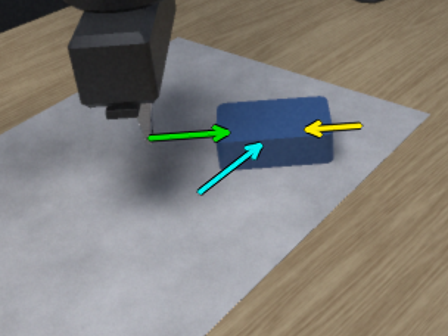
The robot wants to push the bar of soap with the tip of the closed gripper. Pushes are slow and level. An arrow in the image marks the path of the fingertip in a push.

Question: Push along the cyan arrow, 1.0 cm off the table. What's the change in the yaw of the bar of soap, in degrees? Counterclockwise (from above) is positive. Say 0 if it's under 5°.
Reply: -14
